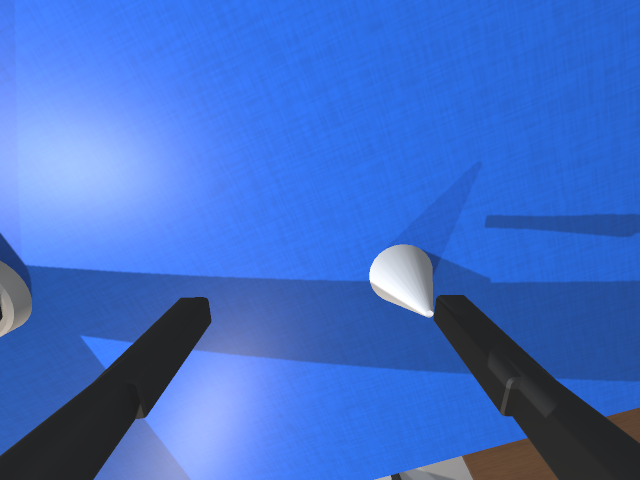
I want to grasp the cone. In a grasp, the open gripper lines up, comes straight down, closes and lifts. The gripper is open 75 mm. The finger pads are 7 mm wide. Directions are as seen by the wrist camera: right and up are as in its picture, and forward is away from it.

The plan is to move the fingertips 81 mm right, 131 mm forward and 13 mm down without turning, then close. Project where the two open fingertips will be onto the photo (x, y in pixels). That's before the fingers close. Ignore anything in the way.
[373, 284] and [463, 283]

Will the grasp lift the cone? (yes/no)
no
